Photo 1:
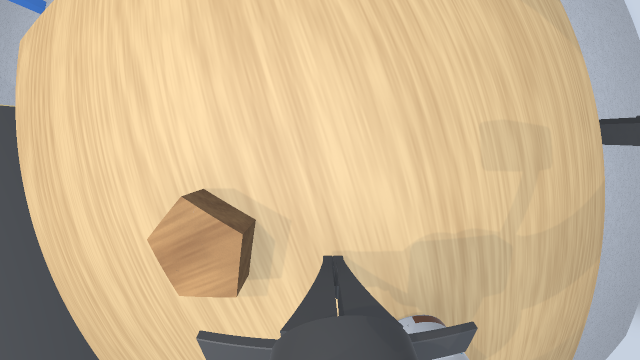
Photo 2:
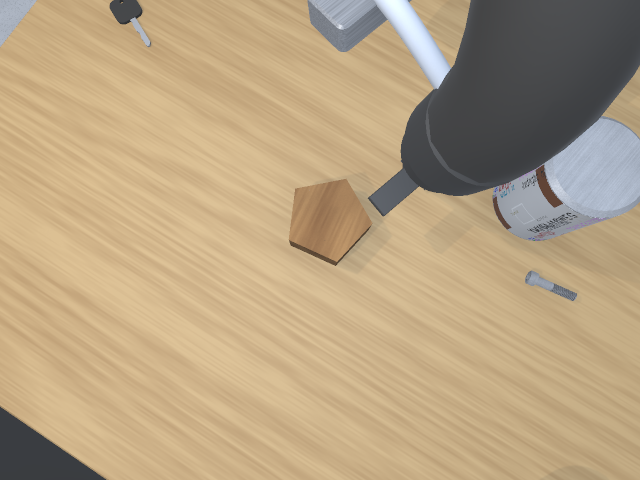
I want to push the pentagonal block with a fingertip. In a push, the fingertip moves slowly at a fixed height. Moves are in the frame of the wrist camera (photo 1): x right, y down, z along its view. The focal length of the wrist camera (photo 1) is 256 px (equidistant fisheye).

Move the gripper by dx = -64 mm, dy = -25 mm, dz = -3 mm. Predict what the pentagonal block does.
It slides, and turns counterclockwise by about 15° (seen from above).
